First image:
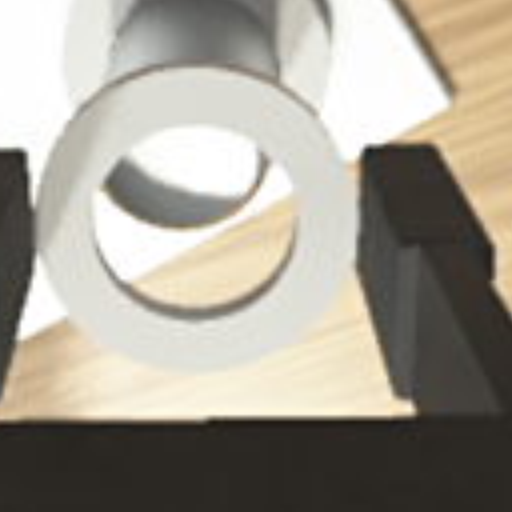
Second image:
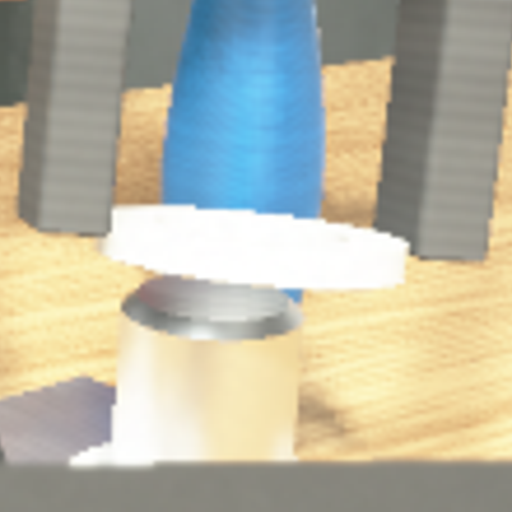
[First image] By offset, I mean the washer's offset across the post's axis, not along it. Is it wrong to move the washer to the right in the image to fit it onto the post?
Yes
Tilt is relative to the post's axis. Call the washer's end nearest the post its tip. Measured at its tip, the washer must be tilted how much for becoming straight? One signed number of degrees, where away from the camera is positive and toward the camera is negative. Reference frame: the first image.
-9°
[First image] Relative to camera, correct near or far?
Near
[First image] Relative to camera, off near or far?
Far
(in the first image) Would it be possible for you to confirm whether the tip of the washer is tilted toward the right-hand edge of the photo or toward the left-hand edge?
It is tilted toward the left-hand edge.
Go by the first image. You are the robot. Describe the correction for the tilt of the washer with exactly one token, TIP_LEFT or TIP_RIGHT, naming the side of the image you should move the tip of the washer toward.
TIP_RIGHT
